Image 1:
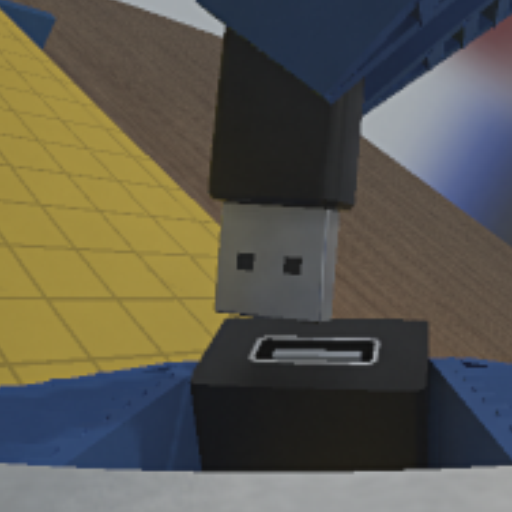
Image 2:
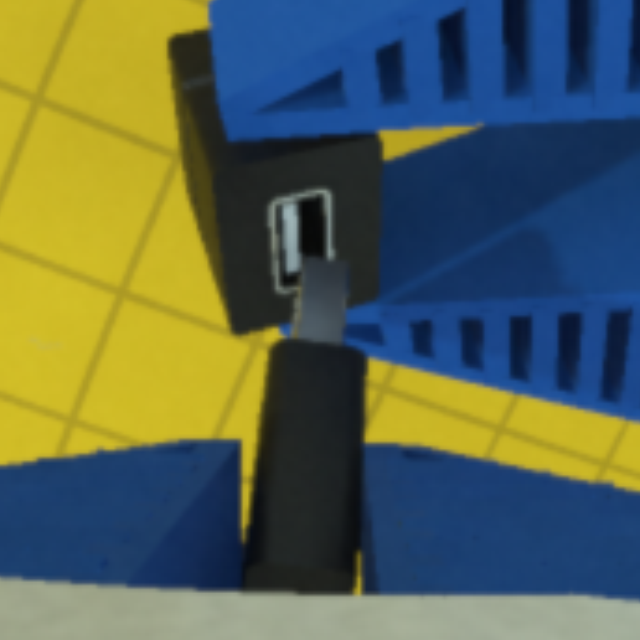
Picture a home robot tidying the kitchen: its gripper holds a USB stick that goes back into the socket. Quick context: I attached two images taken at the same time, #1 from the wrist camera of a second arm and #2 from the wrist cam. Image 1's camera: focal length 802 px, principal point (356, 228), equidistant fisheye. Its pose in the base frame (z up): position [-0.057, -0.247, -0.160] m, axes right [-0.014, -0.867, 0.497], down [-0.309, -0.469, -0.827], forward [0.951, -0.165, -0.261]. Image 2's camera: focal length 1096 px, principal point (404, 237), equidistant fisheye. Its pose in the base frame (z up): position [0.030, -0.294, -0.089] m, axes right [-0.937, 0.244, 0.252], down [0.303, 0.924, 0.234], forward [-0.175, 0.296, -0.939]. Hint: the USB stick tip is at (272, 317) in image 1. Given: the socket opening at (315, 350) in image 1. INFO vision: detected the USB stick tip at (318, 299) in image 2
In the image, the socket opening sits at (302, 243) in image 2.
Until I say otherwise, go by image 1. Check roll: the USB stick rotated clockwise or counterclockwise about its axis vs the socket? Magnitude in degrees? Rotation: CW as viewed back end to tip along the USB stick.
9° clockwise
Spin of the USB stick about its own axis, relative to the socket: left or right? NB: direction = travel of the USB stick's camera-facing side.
Left
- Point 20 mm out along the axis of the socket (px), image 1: (305, 170)
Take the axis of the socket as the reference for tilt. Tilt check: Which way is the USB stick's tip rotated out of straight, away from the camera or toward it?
The tip is rotated 19° toward the camera.
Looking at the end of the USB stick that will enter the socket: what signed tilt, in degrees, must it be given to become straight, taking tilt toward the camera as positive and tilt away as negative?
-19°
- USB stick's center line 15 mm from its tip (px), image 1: (283, 177)
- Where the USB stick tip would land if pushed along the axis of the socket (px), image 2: (307, 271)
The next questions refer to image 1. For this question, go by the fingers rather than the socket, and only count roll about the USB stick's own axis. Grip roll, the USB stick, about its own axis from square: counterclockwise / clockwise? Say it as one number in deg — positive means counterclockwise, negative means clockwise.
-8
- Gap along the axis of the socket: 4.1 mm
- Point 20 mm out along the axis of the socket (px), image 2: (365, 396)
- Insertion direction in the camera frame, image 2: [-0.34, -0.68, 0.64]
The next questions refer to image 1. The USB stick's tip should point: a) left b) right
b
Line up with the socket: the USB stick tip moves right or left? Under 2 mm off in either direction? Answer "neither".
Right
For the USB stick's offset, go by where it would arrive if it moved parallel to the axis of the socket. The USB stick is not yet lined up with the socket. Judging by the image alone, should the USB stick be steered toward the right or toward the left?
Toward the right
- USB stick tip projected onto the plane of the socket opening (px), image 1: (275, 351)
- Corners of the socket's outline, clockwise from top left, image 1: (262, 338), (375, 340), (371, 362), (252, 359)
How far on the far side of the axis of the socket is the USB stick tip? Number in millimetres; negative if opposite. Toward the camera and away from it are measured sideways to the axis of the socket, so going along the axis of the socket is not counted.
0.5
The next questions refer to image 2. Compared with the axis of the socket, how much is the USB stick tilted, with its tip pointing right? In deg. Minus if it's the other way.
19
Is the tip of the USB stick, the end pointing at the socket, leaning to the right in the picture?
Yes
